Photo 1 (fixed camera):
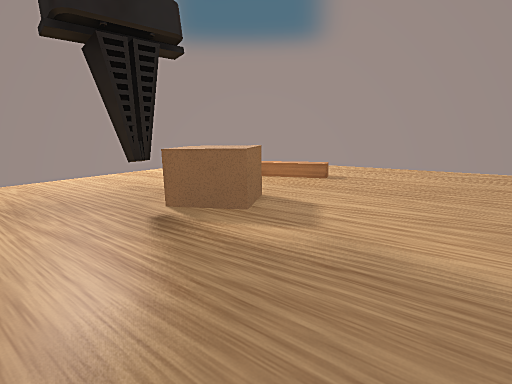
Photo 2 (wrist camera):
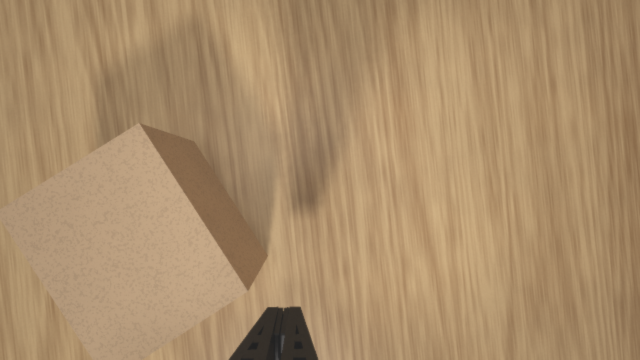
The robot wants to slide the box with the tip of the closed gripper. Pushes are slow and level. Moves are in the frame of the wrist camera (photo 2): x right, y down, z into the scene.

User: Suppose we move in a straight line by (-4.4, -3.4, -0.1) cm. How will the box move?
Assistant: It slides, and turns counterclockwise by about 20° (seen from above).
